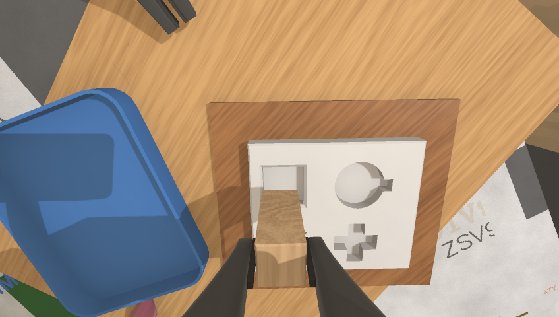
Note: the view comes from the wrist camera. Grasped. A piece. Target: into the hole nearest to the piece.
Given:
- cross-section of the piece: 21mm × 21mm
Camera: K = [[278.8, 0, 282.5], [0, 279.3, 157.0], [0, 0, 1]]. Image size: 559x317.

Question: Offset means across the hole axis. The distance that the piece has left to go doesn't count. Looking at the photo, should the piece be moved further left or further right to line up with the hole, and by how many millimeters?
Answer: Further right, 2.6 mm
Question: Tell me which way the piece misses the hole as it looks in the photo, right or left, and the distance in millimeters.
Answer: Left, 2.6 millimeters
